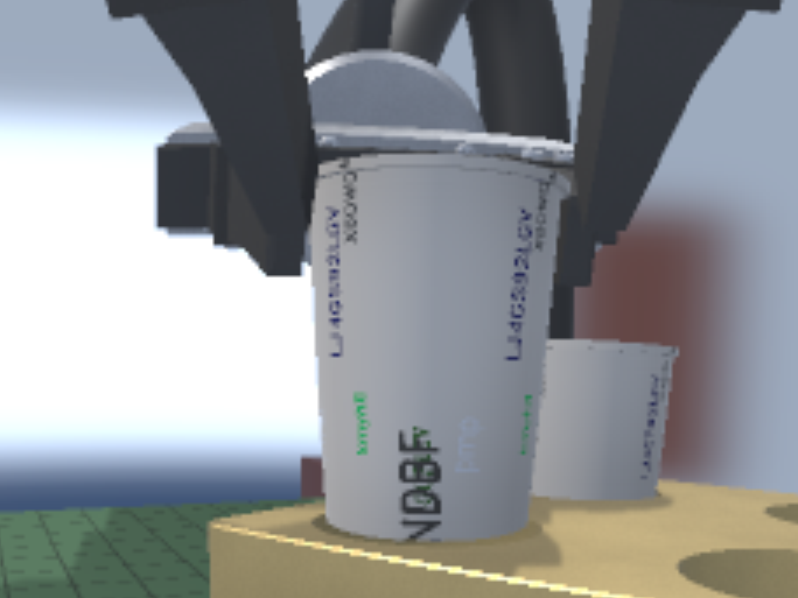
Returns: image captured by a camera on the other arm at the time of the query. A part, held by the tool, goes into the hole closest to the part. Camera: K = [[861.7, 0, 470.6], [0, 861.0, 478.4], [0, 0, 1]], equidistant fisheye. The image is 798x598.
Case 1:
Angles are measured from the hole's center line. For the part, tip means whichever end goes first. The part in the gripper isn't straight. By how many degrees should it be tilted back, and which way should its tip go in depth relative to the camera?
1.9°, tip toward the camera
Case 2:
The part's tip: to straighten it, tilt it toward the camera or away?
Toward, by 1.9°.
